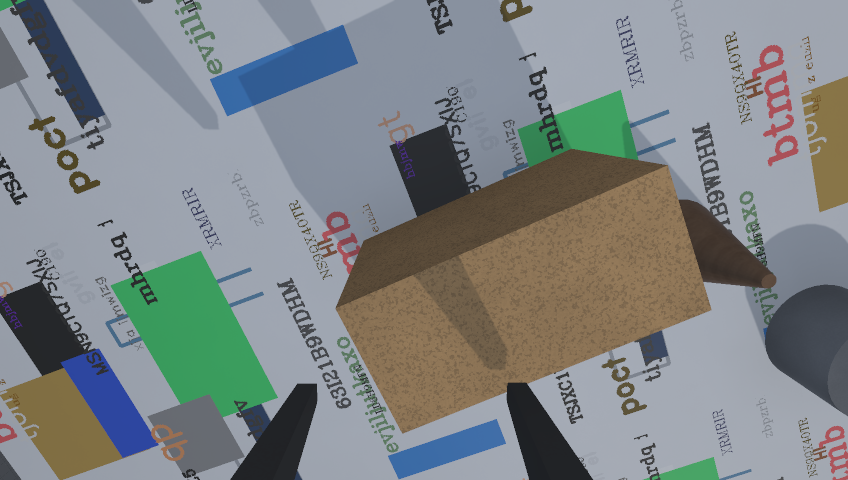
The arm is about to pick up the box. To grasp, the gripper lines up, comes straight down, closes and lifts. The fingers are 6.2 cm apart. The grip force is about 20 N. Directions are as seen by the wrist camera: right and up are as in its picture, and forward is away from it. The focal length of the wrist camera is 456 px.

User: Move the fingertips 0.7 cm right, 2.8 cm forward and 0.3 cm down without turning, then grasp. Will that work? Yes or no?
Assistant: No

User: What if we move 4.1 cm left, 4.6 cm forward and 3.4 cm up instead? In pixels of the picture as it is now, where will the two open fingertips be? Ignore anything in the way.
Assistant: [245, 276] and [391, 276]

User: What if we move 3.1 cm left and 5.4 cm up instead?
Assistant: [221, 226] and [412, 226]

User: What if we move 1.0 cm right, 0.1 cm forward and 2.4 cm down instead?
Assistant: [348, 465] and [537, 463]
